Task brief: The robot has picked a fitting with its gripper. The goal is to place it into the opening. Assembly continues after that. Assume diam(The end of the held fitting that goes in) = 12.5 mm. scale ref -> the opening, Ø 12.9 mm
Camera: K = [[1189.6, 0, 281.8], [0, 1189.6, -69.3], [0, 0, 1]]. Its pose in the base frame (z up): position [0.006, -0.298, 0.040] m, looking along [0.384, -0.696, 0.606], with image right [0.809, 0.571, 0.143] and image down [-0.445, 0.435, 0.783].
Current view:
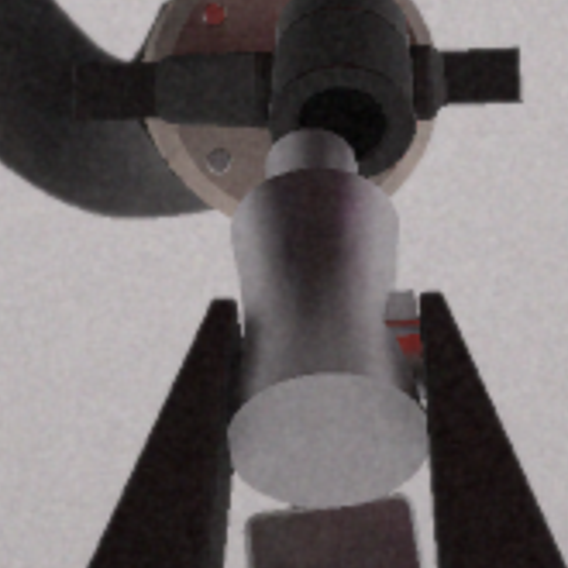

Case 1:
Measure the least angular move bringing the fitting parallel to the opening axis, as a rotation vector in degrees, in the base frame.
[-2, -1, 4]

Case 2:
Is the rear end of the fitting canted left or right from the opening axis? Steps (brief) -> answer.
Leading end at [310, 161]
30 mm back along its center line: [321, 330]
If it were straight, that would be at [304, 326]
The difference has a component of 17.3 px right
At about 8.46 px/mm, that's 17.3 / 8.46 = 2.0 mm
Its rear end leans asin(2.0 / 30) = 4° that way, so its leading end points left
Answer: Right

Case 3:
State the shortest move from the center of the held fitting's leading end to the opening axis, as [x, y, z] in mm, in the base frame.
[3.8, 2.6, -1.2]
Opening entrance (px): [341, 126]
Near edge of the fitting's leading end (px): [310, 128]
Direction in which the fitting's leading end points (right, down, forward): [-0.02, -0.50, 0.87]
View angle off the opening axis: 38 deg
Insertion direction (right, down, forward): [0.05, -0.48, 0.88]

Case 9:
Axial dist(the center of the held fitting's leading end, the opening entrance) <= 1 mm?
No
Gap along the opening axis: 5.8 mm
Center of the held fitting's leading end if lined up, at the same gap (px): [341, 152]
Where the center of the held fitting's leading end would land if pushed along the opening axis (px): [311, 135]
